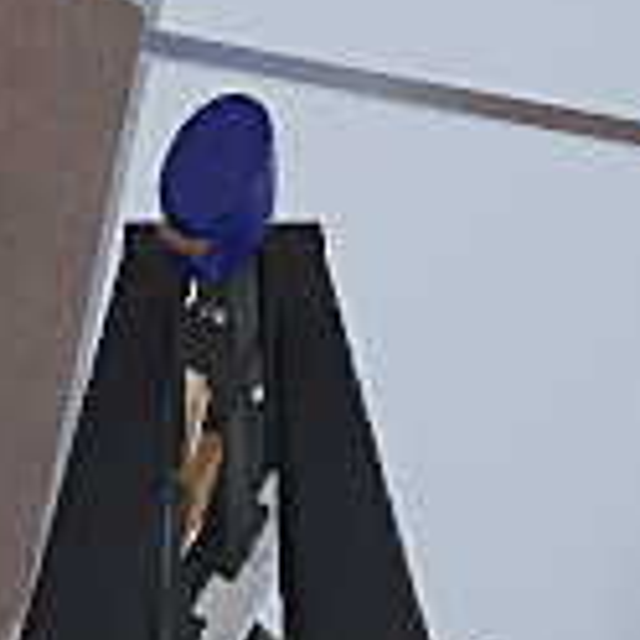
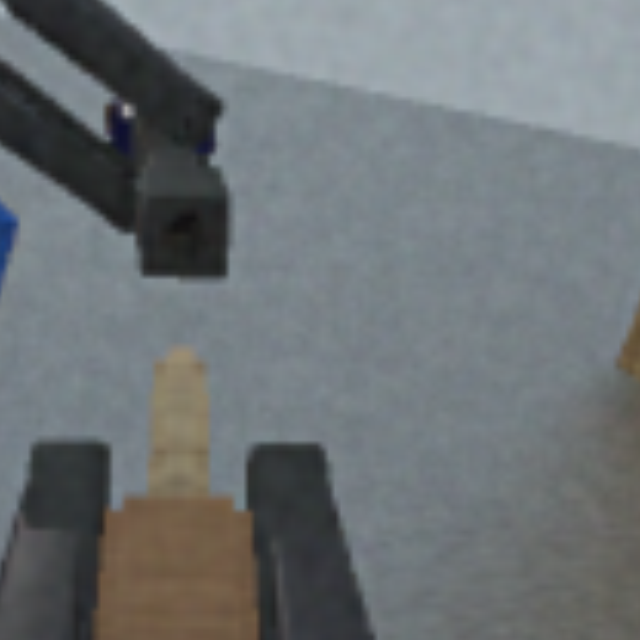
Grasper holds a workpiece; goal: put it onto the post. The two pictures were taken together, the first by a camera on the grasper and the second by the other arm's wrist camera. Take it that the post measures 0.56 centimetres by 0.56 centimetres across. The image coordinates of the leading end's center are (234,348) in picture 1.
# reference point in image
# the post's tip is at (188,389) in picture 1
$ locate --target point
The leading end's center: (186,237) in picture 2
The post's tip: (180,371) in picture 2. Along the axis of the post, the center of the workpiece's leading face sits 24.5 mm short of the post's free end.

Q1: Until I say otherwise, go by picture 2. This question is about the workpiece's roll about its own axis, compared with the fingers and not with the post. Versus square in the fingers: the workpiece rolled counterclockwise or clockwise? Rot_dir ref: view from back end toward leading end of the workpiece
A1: clockwise
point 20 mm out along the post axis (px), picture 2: (181,292)
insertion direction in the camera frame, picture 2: [0.02, 0.34, -0.94]
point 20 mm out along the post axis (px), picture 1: (196,344)
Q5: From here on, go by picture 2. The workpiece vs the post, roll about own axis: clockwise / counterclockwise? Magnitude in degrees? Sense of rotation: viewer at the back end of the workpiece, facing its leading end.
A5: counterclockwise, 2°
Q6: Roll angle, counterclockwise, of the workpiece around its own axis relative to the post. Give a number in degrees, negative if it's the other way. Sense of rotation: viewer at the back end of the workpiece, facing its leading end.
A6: 2
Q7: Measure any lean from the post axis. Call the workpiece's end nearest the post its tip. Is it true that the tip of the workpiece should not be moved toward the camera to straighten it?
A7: Yes
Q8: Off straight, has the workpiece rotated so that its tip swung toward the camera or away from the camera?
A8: Toward the camera
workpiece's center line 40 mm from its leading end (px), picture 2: (165,148)
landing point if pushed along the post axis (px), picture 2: (185,328)
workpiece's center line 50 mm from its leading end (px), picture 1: (220,195)
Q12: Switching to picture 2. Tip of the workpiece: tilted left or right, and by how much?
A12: Right by 4°
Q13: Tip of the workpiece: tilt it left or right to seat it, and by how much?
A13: Left by 4°
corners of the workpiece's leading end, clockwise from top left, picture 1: (217,298), (287,332), (251,400), (180,365)
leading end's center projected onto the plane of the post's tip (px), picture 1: (220,403)
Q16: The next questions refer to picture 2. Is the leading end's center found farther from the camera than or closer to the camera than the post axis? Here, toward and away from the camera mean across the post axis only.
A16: closer
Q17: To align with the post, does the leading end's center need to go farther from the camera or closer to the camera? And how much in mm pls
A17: farther, 5 mm
